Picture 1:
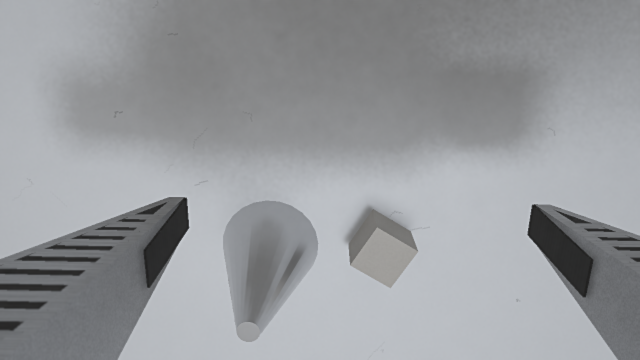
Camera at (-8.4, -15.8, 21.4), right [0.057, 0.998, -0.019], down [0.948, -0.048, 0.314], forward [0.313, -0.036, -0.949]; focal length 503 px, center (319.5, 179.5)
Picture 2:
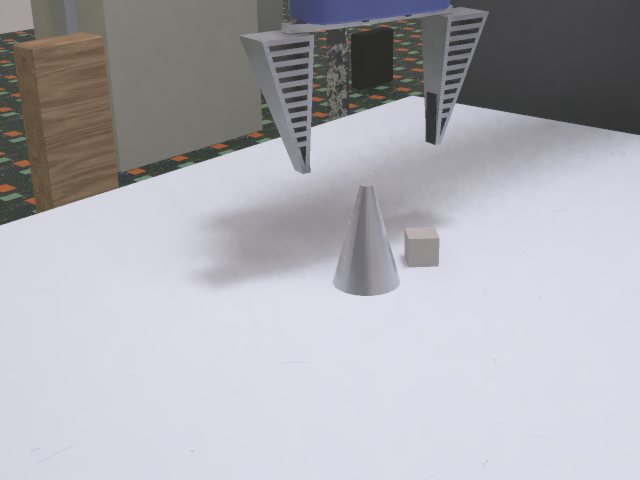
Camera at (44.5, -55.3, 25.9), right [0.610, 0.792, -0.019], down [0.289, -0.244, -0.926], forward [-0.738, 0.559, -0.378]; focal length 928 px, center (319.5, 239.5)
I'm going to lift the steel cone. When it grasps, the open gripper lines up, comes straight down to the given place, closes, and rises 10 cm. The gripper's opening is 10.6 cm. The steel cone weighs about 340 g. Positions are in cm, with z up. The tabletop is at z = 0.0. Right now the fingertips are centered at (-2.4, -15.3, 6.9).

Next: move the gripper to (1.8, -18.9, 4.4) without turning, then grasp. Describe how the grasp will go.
It's held firmly, and lifts cleanly.
